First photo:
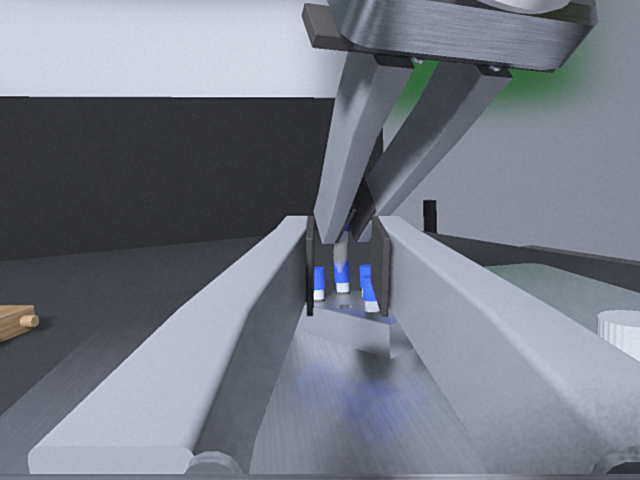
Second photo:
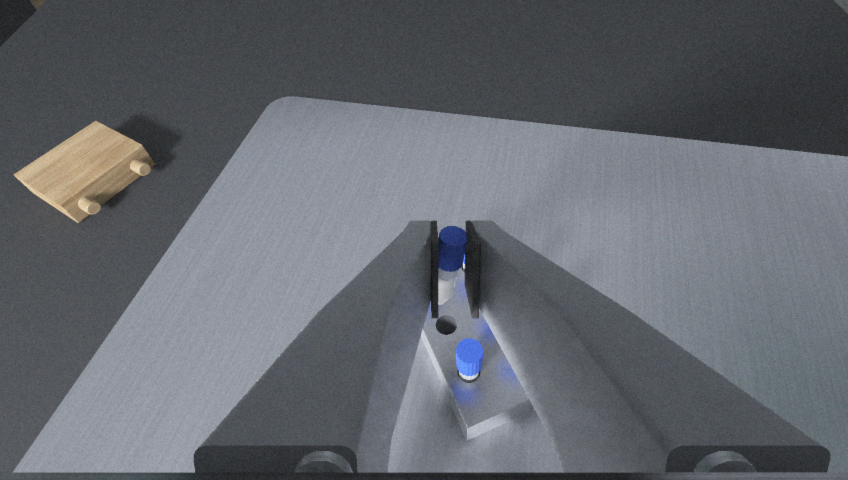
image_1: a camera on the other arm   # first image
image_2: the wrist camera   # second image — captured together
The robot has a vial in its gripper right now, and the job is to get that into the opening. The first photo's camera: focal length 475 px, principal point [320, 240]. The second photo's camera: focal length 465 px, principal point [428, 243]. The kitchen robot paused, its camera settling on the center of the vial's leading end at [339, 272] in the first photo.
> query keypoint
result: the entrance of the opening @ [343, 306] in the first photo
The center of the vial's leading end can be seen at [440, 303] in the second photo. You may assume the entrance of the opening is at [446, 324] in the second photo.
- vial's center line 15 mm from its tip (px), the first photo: [340, 247]
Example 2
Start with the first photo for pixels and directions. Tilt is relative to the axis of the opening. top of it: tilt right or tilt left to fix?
left
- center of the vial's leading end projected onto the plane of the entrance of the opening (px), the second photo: [442, 327]
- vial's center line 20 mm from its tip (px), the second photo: [447, 269]
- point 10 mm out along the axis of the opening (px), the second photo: [445, 314]
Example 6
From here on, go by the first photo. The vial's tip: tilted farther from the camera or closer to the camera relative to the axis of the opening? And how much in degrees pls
12 degrees closer
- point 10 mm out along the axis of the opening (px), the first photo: [342, 290]
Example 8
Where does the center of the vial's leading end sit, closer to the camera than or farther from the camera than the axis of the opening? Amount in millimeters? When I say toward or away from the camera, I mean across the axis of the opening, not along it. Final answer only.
1.7 mm closer
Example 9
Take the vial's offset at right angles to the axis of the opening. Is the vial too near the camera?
Yes
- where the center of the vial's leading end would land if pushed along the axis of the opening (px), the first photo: [341, 307]
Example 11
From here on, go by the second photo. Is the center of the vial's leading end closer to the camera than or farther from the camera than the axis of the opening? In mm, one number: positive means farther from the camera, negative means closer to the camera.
-0.9
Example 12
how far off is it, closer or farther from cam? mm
closer, 0.9 mm
